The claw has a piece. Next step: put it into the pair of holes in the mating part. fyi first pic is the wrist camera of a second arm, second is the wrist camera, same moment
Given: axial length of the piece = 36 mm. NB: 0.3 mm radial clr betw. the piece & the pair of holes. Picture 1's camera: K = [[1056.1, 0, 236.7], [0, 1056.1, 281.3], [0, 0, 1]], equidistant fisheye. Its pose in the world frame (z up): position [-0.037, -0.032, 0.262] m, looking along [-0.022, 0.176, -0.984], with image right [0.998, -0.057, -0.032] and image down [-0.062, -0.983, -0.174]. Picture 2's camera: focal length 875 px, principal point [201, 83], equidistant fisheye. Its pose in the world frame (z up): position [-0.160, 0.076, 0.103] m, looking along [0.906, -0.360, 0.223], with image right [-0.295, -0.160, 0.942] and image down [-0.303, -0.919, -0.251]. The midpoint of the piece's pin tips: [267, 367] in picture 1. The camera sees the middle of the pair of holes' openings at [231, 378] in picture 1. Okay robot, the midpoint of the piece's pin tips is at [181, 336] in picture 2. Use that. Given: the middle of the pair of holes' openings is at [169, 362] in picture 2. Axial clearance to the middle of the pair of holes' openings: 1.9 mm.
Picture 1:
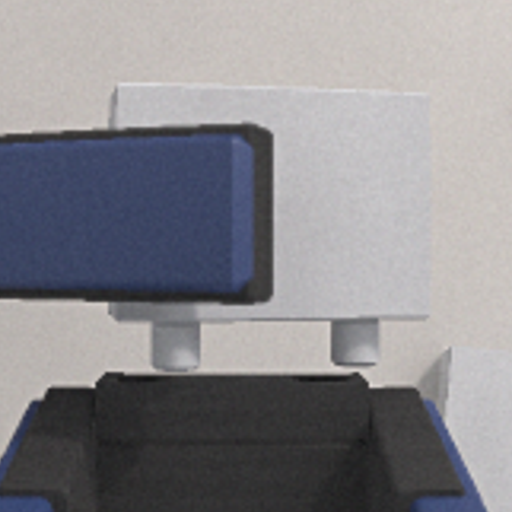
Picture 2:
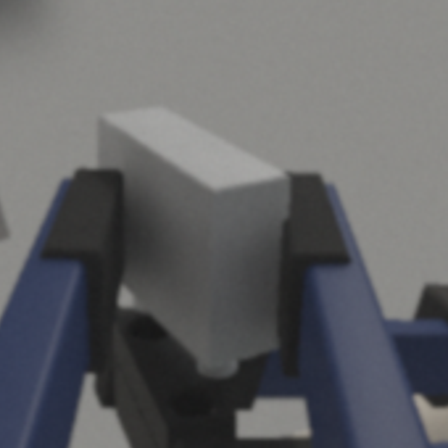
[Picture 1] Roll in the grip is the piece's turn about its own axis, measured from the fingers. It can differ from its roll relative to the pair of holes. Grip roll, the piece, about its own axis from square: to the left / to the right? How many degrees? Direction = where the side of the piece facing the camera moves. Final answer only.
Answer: Right, 30°

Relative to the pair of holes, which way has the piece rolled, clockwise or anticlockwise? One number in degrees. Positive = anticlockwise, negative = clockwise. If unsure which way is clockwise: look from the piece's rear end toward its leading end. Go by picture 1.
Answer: 11

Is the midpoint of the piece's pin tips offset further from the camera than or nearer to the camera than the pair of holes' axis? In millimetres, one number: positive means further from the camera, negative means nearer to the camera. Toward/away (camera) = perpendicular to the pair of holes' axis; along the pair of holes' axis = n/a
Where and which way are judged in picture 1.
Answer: -3.6

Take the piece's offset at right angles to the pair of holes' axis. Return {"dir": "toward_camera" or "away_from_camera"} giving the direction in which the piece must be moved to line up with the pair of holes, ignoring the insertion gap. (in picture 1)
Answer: {"dir": "away_from_camera"}

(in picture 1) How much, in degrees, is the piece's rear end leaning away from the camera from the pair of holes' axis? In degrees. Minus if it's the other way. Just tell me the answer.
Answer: 0

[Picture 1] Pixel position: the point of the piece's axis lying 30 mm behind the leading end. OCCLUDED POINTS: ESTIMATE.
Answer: [267, 141]

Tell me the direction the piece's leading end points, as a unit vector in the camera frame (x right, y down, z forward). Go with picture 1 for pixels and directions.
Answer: [0.00, 1.00, 0.03]

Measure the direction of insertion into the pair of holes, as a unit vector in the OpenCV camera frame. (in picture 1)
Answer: [0.00, 1.00, 0.03]

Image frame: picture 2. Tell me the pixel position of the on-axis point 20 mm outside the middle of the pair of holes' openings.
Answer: [170, 259]

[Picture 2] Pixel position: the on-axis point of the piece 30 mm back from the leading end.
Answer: [183, 178]

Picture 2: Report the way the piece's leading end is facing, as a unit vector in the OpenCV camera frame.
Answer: [-0.02, 0.97, 0.25]

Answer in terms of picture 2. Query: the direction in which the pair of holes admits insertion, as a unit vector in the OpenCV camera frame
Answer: [-0.02, 0.97, 0.25]

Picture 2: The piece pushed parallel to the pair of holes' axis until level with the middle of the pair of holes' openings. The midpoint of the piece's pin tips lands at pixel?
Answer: [181, 345]

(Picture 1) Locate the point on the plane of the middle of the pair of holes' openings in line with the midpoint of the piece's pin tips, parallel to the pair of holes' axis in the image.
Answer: [267, 381]
